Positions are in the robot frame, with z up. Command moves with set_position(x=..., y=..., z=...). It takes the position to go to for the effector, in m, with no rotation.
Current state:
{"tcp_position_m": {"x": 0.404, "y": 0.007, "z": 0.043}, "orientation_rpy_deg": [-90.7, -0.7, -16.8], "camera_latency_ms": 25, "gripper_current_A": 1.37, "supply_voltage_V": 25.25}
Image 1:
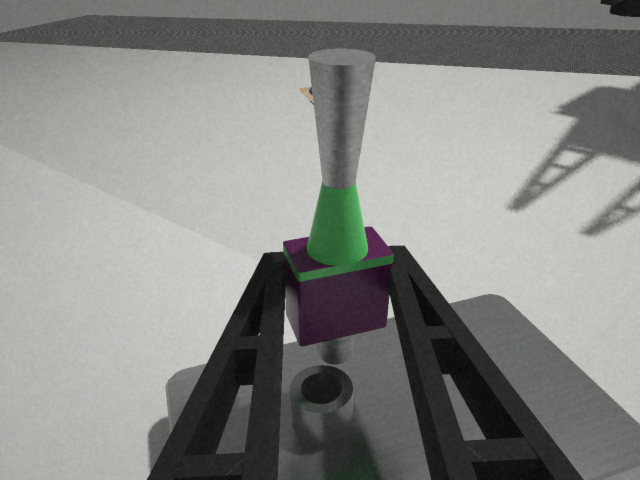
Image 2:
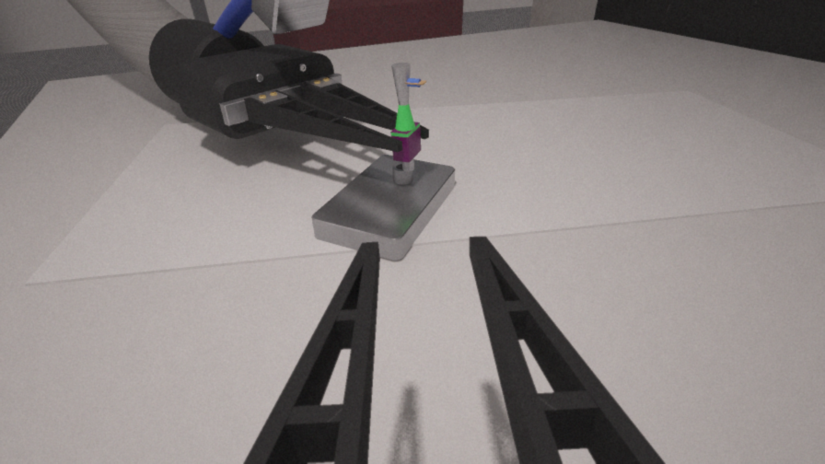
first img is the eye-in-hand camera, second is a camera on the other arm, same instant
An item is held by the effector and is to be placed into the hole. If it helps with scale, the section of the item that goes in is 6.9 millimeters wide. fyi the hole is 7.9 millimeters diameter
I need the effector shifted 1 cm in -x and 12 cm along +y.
set_position(x=0.394, y=0.127, z=0.043)
